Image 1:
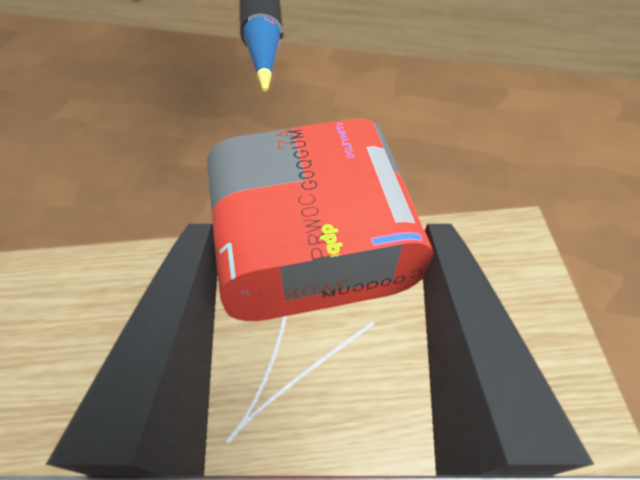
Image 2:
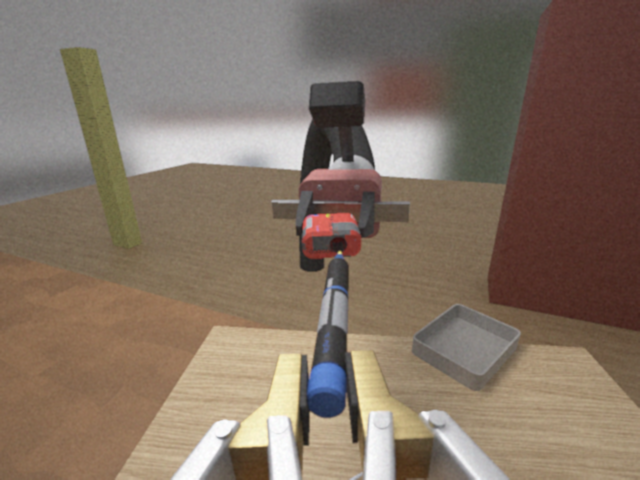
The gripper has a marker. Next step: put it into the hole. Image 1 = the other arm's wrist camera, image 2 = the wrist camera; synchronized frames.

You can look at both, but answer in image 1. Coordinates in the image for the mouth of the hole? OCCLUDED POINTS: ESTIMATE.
(277, 156)

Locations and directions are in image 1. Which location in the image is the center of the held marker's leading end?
(265, 89)

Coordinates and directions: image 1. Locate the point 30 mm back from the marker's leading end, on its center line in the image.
(261, 20)

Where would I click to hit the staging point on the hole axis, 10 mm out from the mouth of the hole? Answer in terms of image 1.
(271, 129)

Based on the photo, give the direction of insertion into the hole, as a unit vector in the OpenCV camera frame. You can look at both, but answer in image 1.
[0.21, 0.81, -0.55]

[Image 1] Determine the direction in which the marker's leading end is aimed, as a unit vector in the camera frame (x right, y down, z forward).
[0.10, 0.86, -0.50]

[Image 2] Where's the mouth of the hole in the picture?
(338, 244)

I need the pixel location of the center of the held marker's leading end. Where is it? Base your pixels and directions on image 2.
(339, 252)

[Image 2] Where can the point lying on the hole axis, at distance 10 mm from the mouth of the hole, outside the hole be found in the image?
(339, 250)

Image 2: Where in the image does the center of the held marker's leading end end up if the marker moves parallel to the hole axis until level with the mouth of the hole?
(337, 239)

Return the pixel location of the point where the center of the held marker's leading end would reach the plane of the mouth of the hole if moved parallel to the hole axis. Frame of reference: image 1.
(277, 143)

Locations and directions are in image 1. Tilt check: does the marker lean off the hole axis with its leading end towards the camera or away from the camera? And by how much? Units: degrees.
away, 4°

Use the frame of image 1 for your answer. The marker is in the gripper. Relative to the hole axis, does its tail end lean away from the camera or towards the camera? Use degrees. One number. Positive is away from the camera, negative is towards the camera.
-4

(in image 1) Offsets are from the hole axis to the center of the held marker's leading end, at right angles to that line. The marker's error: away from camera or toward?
Toward the camera.

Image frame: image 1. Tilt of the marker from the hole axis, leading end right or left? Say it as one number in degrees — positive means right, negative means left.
-6

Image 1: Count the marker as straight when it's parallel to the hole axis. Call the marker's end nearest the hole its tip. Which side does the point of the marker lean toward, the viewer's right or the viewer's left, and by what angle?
The viewer's left, 6°

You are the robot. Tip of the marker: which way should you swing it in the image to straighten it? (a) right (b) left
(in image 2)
b

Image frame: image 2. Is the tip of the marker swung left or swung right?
It's swung right.
